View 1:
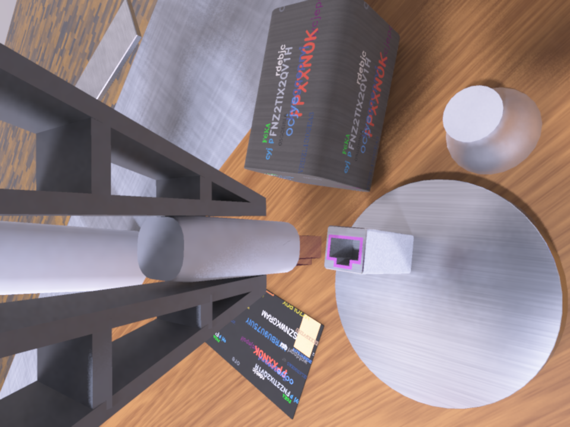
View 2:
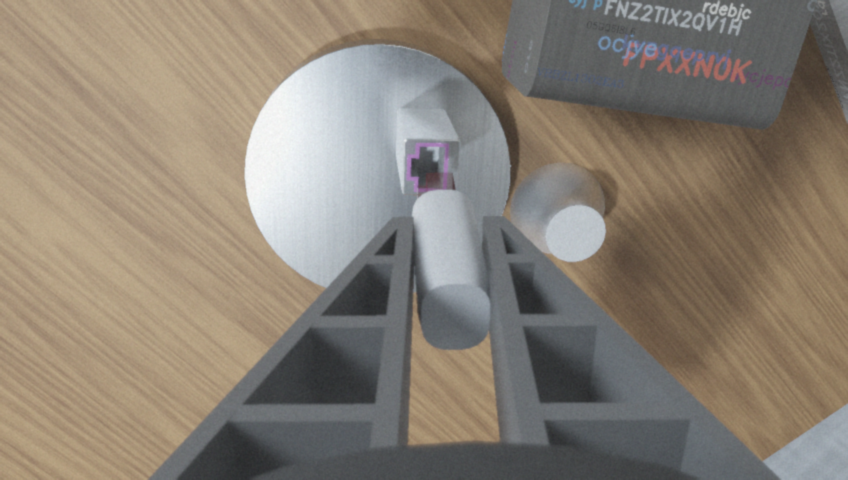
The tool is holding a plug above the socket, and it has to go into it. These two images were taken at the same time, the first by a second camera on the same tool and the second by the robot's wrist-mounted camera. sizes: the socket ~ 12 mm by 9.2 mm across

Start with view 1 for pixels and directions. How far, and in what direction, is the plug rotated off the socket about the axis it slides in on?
4 degrees counterclockwise

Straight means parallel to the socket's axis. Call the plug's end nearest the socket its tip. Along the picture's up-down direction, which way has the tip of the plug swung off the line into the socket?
Upward

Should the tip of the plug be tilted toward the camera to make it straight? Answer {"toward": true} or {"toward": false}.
{"toward": true}

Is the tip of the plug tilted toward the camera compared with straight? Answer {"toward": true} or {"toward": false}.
{"toward": false}
